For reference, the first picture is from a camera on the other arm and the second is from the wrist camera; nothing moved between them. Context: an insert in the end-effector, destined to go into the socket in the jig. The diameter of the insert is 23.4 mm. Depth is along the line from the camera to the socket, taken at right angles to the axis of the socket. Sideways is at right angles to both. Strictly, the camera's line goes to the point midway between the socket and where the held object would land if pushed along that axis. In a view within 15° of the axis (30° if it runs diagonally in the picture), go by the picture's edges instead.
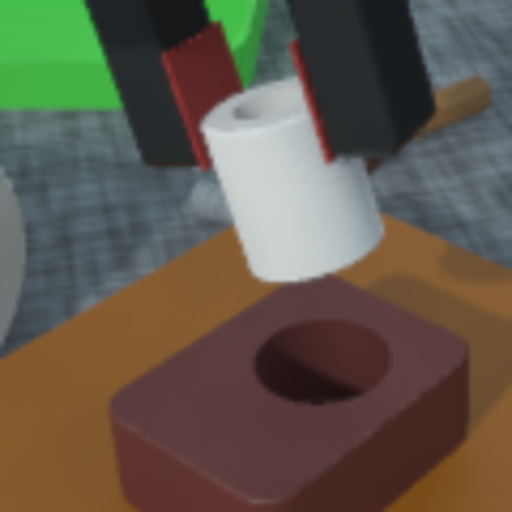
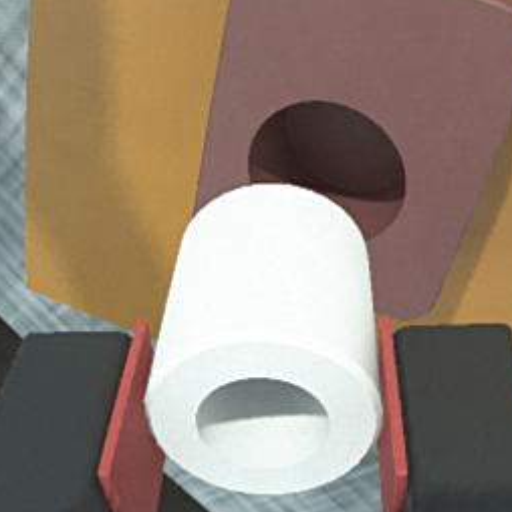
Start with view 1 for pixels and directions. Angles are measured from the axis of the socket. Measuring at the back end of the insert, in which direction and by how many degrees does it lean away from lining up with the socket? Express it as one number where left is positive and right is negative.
+13°
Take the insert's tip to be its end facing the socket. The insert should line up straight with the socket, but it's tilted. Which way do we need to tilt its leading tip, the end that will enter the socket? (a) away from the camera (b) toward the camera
a
